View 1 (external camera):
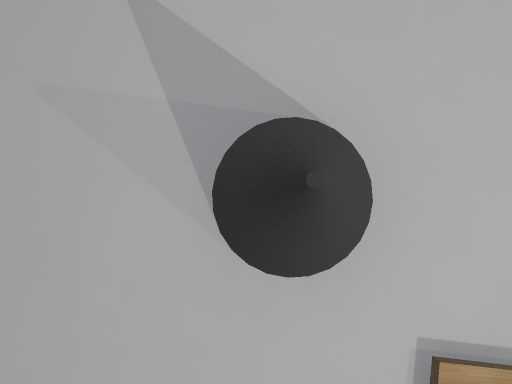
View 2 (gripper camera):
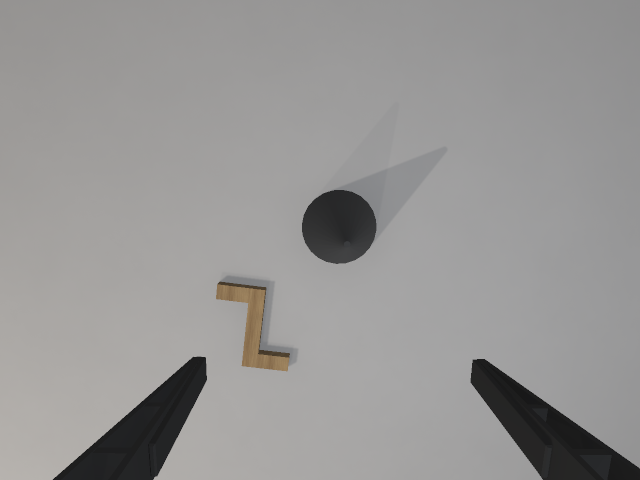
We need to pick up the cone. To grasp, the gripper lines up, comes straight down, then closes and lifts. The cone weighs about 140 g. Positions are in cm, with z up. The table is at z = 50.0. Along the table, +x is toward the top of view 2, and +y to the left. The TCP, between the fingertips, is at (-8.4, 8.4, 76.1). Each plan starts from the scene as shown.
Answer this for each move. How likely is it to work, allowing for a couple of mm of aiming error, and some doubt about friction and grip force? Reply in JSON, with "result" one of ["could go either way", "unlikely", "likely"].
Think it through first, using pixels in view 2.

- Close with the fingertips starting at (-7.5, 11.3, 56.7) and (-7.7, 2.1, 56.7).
Open fingertips: (291, 241) and (397, 243)
Their height above the table: 6.7 cm
Way in: clear.
The fingers overlap it by 2.5 cm from their tips.
Width at the pads: 2.4 cm
Once gripped, the pads press on it about 20° from head-on.
Weight: about 140 g
Center of mass: (340, 231), 0.3 cm horizontally from the middle of where it's gripped
The pads can hold that.
Answer: {"result": "likely"}

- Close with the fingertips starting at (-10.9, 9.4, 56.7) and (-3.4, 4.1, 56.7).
Open fingertips: (313, 279) and (375, 193)
Their height above the table: 6.7 cm
Way in: clear.
The fingers overlap it by 2.5 cm from their tips.
Width at the pads: 2.4 cm
Once gripped, the pads press on it about 20° from head-on.
Weight: about 140 g
Center of mass: (340, 231), 0.1 cm horizontally from the middle of where it's gripped
The pads can hold that.
Answer: {"result": "likely"}

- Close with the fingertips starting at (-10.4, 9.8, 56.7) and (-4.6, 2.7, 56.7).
Open fingertips: (308, 273) and (391, 207)
Their height above the table: 6.7 cm
Way in: clear.
The fingers overlap it by 2.6 cm from their tips.
Width at the pads: 2.4 cm
Once gripped, the pads press on it about 25° from head-on.
Weight: about 140 g
Center of mass: (340, 231), 0.4 cm horizontally from the middle of where it's gripped
The pads can hold that.
Answer: {"result": "likely"}
